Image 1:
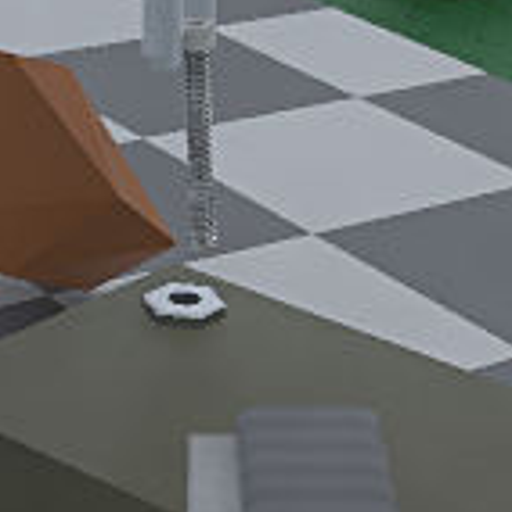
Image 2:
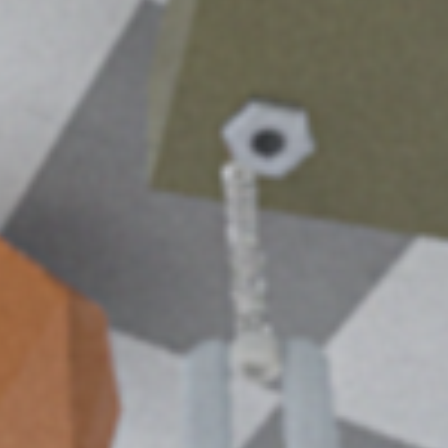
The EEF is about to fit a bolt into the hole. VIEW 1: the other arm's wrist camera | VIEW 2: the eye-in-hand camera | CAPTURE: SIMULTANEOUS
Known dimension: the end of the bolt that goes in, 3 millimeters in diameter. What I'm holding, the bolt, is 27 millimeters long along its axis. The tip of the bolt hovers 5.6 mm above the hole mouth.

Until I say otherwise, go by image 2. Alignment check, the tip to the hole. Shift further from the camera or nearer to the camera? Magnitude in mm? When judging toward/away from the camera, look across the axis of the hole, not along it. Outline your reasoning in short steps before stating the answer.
Image 2: tip at (237, 172), hole at (268, 143)
Image 1: tip at (202, 245), hole at (184, 298)
Let g be the gap along the axis, d the offset away from image 2's camera, and s the offset to the right in image 2
s ≈ -3.4 mm
In image 2 it looks 2.7 mm out along the axis: 0.59 g + 0.81 d + 0.02 s = 2.7
In image 1 it looks 6.3 mm out along the axis: 0.91 g + 0.14 d - 0.39 s = 6.3
Solving: g = 5.6 mm, d = -0.6 mm
=> Further, 0.6 mm
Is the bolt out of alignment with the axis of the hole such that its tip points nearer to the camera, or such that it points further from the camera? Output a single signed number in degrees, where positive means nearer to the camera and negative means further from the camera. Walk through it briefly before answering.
Tip at (237, 172)
20 mm back along its center line: (252, 316)
If it were straight, that would be at (247, 303)
The difference has a component of 14.2 px further from the camera
At about 7.88 px/mm, that's 14.2 / 7.88 = 1.8 mm
Its back end leans asin(1.8 / 20) = 5° that way, so its tip points nearer to the camera
=> 5
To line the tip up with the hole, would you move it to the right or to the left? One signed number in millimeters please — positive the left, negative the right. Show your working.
Tip at (237, 172), hole at (268, 143)
Gap along the axis ≈ 5.6 mm
Pushed straight in, it lands at (235, 140)
Its miss has a component of 32.4 px to the left
Scale that way ≈ 9.46 px/mm
Offset = 32.4 / 9.46 = 3.4 mm
=> -3.4
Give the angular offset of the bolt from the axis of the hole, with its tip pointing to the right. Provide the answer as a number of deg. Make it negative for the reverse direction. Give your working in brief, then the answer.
Tip at (237, 172)
20 mm back along its center line: (252, 316)
If it were straight, that would be at (247, 303)
The difference has a component of 3.1 px to the right
At about 10.73 px/mm, that's 3.1 / 10.73 = 0.3 mm
Its back end leans asin(0.3 / 20) = 1° that way, so its tip points to the left
=> -1
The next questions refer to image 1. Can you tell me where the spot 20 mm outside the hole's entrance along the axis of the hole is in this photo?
(193, 137)
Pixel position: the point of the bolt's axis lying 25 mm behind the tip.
(195, 37)
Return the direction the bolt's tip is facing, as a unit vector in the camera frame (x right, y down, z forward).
[0.05, 0.86, 0.50]
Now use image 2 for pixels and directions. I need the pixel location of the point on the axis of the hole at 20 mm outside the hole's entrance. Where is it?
(280, 266)
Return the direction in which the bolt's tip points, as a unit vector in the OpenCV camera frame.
[-0.12, -0.76, 0.64]
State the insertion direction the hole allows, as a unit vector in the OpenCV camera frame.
[-0.10, -0.70, 0.70]
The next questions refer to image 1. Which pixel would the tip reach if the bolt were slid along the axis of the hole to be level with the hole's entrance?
(200, 288)
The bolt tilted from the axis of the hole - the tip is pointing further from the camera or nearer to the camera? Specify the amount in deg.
Nearer, 1°
